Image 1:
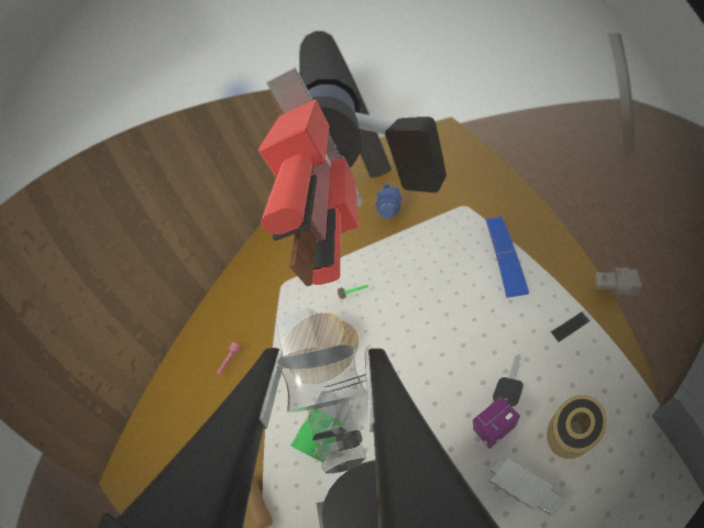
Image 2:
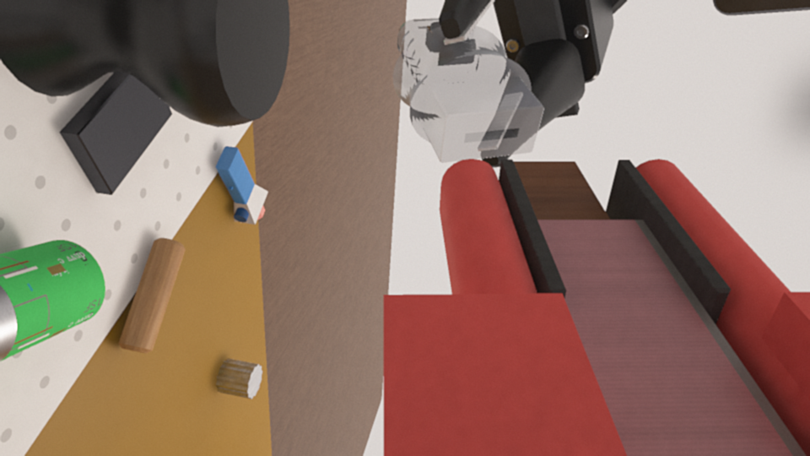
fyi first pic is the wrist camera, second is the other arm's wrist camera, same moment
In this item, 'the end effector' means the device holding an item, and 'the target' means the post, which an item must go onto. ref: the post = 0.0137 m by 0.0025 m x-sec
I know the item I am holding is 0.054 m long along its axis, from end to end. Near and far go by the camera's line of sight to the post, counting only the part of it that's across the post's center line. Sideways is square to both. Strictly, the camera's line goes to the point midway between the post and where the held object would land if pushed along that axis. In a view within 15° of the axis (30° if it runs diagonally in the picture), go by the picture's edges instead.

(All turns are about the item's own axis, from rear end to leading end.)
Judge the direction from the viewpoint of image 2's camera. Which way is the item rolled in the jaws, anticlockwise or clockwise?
Clockwise
